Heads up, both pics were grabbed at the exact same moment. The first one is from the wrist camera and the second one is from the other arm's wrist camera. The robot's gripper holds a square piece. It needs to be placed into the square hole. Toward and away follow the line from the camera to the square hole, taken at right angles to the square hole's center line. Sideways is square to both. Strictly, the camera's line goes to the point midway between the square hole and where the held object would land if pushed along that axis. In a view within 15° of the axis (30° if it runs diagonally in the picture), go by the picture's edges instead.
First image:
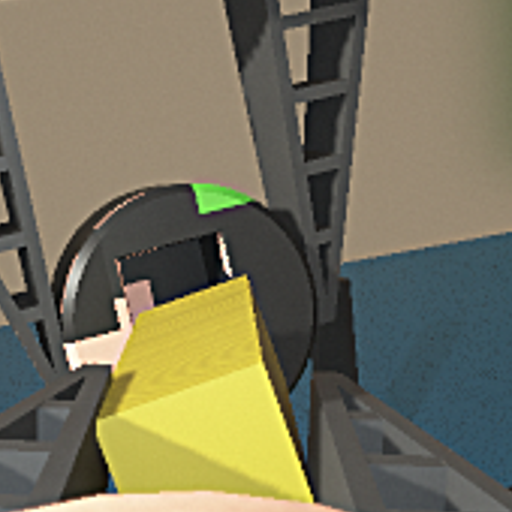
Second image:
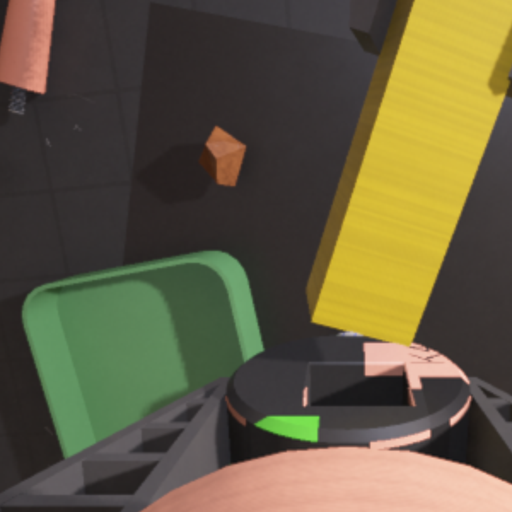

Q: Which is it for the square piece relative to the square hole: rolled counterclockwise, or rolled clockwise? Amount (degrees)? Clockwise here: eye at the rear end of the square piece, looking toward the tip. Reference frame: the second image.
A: 7 degrees counterclockwise
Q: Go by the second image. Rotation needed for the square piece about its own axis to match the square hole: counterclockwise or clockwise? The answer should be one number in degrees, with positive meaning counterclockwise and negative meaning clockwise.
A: -7
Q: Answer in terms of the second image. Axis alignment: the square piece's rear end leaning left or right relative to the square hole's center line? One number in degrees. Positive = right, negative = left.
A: 18
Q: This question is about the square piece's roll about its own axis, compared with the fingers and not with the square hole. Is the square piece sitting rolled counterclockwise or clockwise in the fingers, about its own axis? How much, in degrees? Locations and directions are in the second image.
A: 22 degrees counterclockwise
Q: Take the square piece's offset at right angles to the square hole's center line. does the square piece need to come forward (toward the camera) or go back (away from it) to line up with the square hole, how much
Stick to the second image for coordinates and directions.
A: forward, 9.4 mm
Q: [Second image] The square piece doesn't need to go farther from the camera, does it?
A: No, it doesn't.
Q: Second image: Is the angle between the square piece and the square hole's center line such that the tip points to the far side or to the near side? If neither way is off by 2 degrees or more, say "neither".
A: neither
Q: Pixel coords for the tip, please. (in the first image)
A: (212, 347)
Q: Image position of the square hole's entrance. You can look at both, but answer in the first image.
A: (182, 298)
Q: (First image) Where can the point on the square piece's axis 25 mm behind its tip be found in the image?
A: (211, 375)
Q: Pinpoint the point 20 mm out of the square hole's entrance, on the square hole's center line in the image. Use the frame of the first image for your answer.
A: (209, 307)
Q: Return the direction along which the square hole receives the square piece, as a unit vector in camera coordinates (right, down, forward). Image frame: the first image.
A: [-0.27, -0.03, 0.96]
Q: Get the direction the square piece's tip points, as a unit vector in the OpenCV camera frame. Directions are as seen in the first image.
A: [0.03, -0.11, 0.99]
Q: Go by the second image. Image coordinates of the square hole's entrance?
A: (357, 381)
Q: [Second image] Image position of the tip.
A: (354, 316)
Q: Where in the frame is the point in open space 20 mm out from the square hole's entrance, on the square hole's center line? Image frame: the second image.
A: (357, 300)
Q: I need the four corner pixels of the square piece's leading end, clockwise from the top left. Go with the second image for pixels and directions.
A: (305, 289), (390, 312), (409, 347), (311, 321)
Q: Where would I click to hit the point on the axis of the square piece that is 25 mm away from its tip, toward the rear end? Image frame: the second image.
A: (388, 219)
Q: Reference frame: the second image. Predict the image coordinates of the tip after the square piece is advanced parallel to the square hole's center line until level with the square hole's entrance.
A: (354, 366)
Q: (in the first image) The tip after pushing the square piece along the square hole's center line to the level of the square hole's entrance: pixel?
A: (194, 339)
